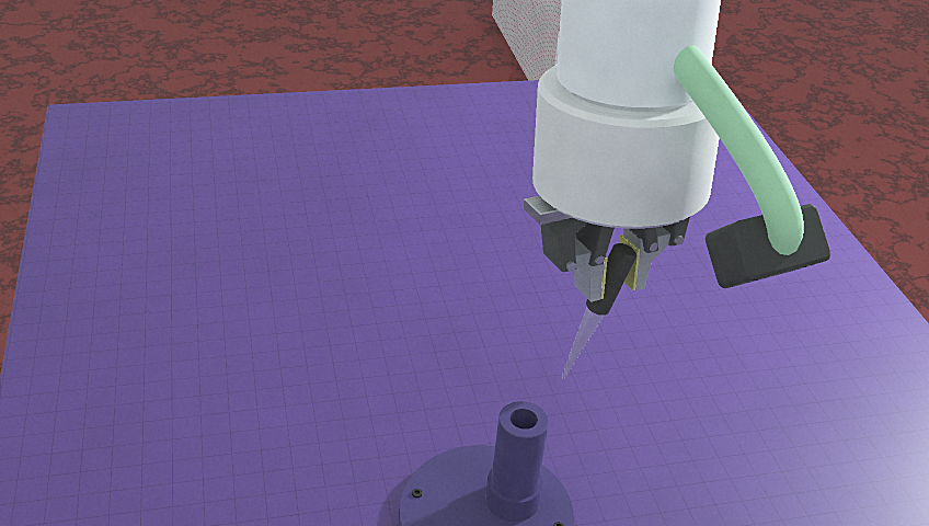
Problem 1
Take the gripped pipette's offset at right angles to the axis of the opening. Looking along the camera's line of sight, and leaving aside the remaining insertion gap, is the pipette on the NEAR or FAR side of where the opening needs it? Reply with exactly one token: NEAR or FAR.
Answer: FAR
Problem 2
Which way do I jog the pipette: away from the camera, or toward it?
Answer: toward
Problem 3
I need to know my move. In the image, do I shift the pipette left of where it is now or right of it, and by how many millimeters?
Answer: Left of it, 16 mm
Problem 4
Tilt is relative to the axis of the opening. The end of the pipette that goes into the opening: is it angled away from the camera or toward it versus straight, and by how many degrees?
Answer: Toward the camera, 8°
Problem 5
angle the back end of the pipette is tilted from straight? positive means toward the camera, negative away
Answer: -8°
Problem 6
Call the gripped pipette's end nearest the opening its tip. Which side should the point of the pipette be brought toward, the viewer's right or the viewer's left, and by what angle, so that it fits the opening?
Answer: The viewer's right, 14°
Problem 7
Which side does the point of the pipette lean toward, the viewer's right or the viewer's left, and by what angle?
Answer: The viewer's left, 14°
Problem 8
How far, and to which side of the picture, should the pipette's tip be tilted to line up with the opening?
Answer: 14° to the right
